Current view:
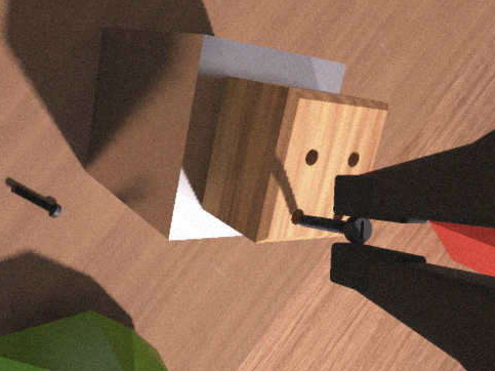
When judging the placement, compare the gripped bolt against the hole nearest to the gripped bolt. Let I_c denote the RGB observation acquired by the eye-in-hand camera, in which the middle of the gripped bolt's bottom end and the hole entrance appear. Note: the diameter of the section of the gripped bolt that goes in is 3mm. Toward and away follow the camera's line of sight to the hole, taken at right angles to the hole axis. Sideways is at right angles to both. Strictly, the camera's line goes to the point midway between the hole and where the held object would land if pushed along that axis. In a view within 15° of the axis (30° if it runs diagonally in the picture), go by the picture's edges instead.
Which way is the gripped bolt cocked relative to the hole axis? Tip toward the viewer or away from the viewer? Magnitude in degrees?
17° away
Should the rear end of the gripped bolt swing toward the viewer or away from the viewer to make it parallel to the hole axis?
Away
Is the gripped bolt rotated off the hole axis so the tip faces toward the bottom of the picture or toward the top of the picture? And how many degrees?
10° down
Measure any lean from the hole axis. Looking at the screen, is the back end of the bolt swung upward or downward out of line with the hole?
upward
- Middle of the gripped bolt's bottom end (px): (303, 220)
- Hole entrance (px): (297, 216)
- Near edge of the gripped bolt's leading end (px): (298, 218)
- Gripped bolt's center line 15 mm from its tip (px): (344, 227)
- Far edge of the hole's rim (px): (302, 219)
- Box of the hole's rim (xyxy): [291, 209, 303, 224]
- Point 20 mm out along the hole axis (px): (363, 250)
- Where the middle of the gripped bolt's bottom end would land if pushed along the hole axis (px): (296, 217)
